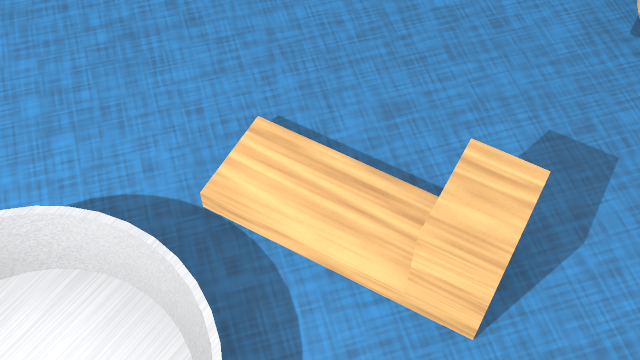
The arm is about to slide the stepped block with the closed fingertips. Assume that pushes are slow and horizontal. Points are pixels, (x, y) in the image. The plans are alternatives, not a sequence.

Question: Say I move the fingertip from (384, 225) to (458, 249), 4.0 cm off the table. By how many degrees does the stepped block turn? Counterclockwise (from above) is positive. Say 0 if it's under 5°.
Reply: 15

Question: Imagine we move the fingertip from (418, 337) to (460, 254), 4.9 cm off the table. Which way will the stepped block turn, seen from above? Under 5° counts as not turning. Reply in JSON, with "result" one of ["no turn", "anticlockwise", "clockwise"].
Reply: {"result": "anticlockwise"}

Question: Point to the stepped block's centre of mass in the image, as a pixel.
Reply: (412, 226)

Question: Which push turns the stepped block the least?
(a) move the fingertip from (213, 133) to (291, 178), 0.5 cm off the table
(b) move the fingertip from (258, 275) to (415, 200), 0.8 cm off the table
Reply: (a)
